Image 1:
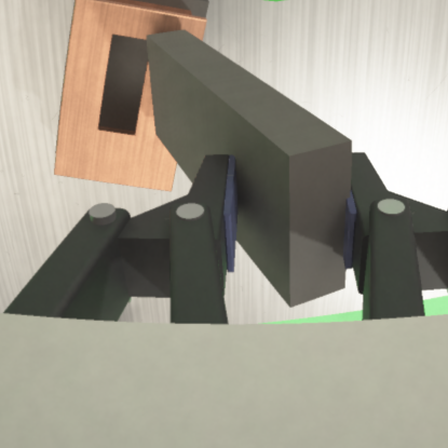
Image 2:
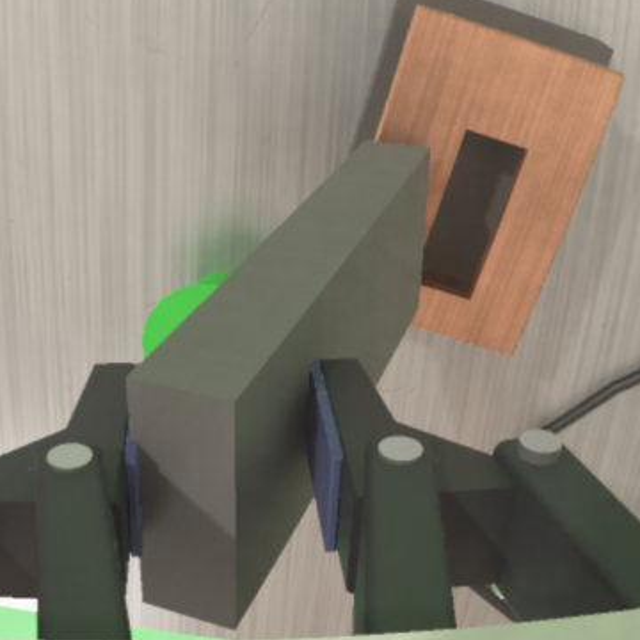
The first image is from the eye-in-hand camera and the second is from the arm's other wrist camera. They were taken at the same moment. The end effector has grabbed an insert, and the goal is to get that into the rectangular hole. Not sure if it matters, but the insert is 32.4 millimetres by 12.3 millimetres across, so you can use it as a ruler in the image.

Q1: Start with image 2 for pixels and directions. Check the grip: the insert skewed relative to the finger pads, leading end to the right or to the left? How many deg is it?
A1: Right, 25°

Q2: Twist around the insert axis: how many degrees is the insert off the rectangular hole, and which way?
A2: 15°, counterclockwise

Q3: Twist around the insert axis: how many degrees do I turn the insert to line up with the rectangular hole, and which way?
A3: 15°, clockwise

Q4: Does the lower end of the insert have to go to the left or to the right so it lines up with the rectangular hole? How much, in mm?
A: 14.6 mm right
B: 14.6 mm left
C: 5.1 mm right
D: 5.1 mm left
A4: A

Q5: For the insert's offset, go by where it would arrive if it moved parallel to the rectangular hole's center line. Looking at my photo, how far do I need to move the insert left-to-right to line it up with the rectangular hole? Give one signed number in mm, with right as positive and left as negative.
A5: +14.6 mm

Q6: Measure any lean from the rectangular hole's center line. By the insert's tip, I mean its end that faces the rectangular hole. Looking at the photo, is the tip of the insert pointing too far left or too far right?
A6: It's pointing too far right.

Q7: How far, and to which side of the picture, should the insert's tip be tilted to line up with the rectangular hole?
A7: 15° to the left
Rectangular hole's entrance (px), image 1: x=123, y=86
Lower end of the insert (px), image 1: x=169, y=82
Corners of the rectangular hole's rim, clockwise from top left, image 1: x=112, y=33, x=152, y=40, x=135, y=135, x=97, y=130
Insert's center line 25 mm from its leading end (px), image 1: x=195, y=108
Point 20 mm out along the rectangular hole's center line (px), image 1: x=120, y=110
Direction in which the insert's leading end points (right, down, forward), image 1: [-0.44, -0.31, 0.84]
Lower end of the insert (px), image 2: x=393, y=226
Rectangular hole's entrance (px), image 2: x=468, y=217
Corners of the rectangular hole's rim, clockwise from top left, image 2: x=465, y=128, x=528, y=149, x=470, y=300, x=410, y=282
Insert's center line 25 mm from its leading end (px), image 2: x=356, y=277
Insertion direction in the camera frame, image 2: [0.17, -0.40, 0.90]
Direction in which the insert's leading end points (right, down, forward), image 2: [0.42, -0.39, 0.82]
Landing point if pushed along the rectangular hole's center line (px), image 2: x=393, y=219
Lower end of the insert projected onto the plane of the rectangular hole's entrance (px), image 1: x=169, y=78

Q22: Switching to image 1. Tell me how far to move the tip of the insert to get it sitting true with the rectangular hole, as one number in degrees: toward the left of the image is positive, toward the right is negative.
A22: -15°

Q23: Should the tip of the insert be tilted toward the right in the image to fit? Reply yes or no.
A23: yes

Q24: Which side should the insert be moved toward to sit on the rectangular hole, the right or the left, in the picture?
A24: left

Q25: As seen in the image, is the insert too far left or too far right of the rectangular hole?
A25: Too far right

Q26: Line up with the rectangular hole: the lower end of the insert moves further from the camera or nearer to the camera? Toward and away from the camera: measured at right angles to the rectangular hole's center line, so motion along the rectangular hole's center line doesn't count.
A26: Further
